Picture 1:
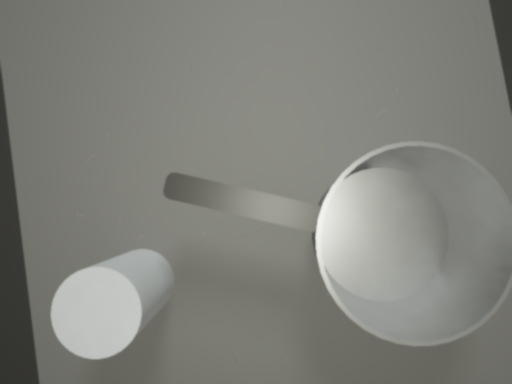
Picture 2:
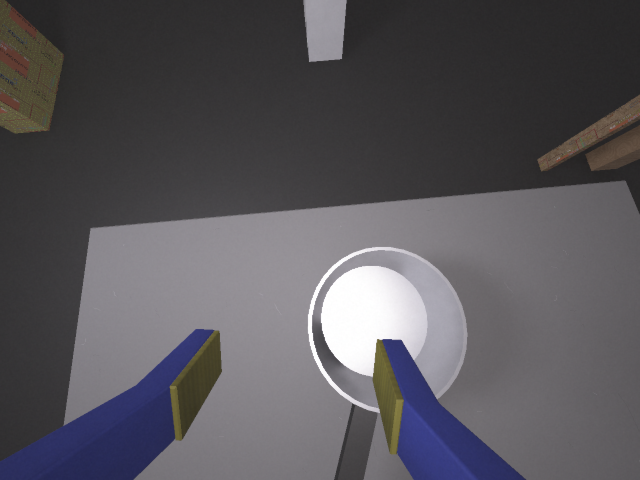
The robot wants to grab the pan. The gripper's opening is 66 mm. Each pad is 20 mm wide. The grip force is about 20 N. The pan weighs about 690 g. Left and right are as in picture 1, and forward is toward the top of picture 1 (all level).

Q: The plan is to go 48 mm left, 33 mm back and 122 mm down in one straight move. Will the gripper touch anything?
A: No.
